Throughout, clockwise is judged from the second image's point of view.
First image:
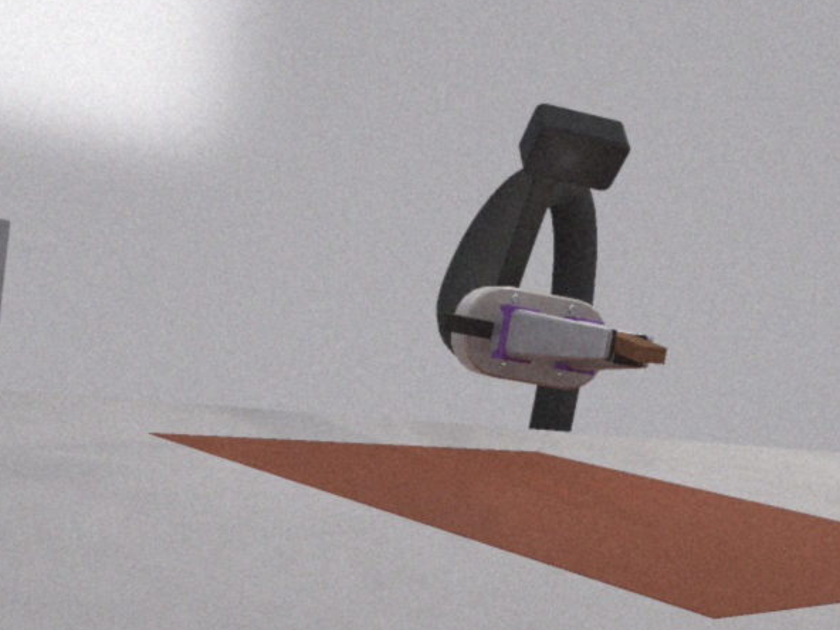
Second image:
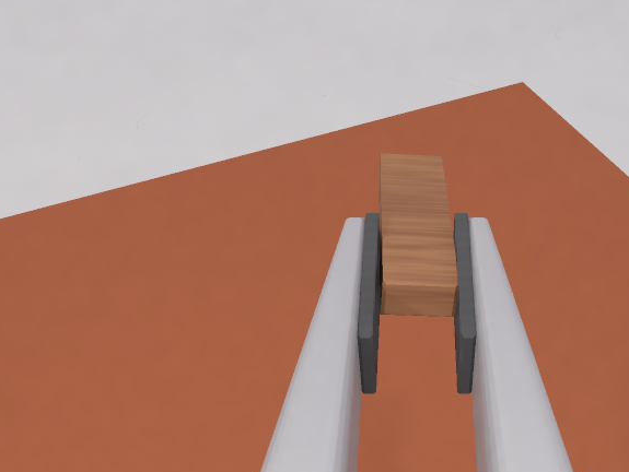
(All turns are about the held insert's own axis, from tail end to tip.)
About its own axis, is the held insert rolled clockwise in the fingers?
Yes
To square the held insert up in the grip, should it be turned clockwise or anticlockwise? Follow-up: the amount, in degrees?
Anticlockwise, 5°
